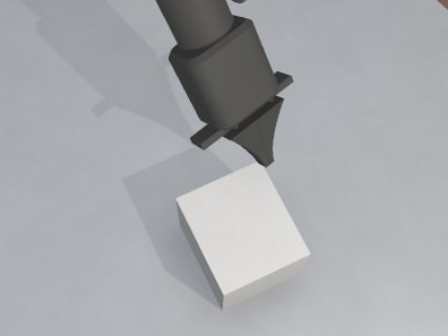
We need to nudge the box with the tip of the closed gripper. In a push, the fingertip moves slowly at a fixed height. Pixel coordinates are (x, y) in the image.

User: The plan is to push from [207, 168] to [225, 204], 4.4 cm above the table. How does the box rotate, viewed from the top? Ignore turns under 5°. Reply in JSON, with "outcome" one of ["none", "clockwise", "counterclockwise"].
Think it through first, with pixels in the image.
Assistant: In the image, it goes mostly down.
The center of mass is at [240, 238].
The push's line passes through the center of mass.
Pushing down, through the center of mass, slides it with almost no turn.
Answer: {"outcome": "none"}
